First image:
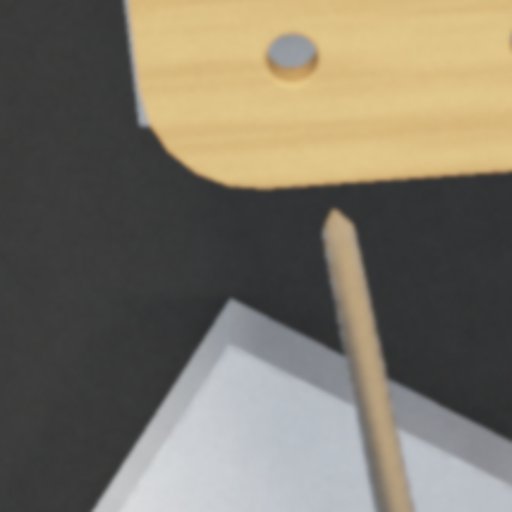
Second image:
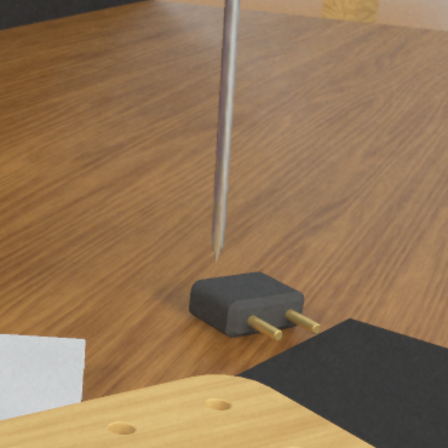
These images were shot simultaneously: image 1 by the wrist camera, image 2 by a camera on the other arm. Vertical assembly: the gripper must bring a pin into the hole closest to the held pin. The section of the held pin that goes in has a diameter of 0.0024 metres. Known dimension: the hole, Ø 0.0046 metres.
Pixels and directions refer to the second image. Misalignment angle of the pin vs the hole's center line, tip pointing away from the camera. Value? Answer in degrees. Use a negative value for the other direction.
2
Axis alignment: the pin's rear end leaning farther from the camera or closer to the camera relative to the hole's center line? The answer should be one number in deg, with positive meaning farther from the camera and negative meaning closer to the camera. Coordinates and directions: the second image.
-2
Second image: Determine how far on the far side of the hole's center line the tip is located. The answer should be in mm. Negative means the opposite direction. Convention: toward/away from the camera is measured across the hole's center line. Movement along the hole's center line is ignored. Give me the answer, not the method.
-0.5
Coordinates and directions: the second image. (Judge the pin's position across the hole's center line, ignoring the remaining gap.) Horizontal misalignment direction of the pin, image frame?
left
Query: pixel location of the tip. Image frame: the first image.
(334, 212)
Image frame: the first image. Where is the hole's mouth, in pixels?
(291, 60)
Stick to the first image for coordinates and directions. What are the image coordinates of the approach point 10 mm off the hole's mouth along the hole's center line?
(293, 105)
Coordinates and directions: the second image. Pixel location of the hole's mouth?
(218, 404)
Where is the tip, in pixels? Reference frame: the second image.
(216, 262)
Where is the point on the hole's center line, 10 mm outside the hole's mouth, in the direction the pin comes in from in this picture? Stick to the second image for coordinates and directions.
(224, 354)
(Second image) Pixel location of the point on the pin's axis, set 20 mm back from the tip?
(223, 147)
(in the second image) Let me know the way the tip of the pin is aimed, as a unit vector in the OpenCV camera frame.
[-0.01, 0.89, 0.46]
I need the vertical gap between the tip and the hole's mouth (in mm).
27.2
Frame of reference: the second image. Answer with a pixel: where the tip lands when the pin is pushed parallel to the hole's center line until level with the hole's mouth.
(200, 403)
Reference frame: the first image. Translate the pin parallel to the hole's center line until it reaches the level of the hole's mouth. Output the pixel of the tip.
(324, 76)
